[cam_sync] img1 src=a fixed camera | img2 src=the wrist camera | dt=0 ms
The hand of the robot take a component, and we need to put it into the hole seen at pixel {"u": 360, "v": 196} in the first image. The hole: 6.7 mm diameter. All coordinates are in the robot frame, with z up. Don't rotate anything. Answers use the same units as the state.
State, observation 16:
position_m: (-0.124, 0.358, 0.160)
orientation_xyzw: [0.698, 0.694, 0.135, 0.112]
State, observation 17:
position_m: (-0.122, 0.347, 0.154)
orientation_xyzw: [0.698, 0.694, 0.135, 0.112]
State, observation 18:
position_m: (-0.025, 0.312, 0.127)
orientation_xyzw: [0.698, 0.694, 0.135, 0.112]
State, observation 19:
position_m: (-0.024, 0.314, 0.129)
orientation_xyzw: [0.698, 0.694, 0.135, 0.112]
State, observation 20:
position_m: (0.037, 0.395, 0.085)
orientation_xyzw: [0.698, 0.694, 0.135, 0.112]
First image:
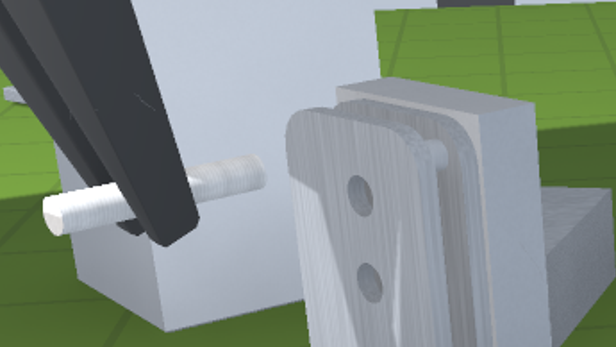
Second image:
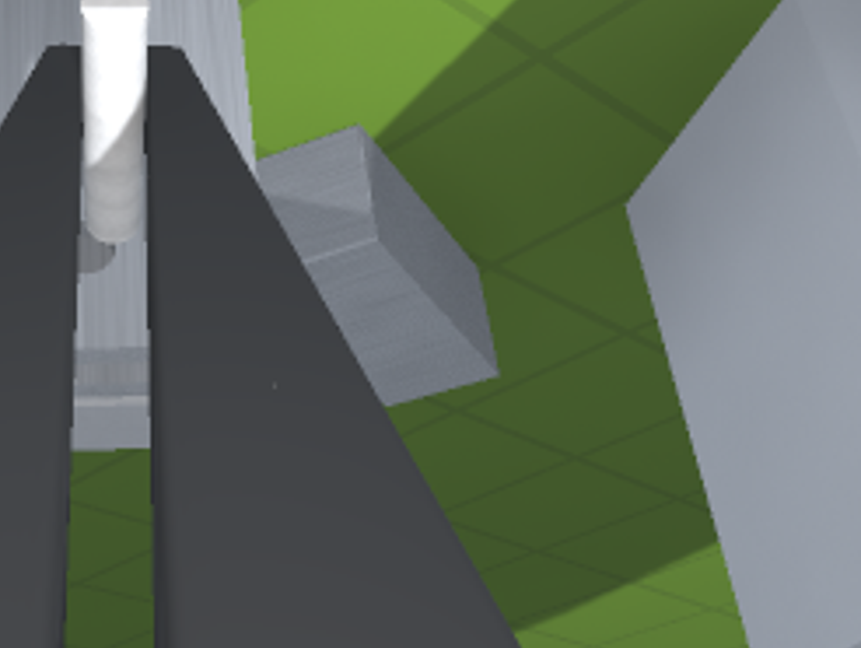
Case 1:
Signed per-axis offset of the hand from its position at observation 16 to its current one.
(0.161, 0.037, -0.075)
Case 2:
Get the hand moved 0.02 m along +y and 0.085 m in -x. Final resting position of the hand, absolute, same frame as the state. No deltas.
(-0.048, 0.415, 0.085)
